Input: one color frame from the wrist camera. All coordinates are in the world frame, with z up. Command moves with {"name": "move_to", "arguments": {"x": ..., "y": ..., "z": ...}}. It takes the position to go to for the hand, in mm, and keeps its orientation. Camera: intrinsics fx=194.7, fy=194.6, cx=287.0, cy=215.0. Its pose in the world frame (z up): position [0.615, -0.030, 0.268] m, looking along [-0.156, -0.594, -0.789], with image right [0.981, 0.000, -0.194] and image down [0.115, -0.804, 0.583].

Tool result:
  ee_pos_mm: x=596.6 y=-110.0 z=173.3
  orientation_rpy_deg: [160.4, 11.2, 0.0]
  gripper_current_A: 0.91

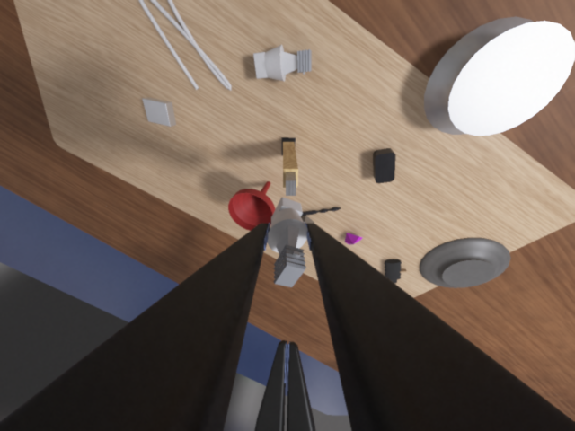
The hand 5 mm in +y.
{"name": "move_to", "arguments": {"x": 596.6, "y": -105.0, "z": 173.3}}
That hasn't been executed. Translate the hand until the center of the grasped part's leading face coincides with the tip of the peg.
{"name": "move_to", "arguments": {"x": 594.7, "y": -108.7, "z": 142.9}}
